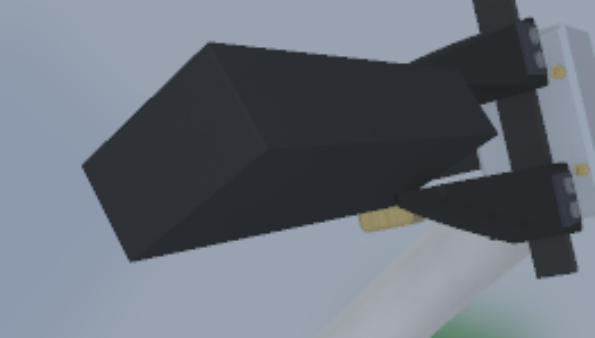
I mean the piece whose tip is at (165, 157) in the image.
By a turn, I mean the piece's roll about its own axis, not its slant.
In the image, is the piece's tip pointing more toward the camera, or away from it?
Toward
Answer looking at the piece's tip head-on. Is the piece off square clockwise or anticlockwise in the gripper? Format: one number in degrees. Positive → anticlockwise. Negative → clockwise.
20
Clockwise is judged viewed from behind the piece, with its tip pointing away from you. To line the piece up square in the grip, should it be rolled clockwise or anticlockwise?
Anticlockwise
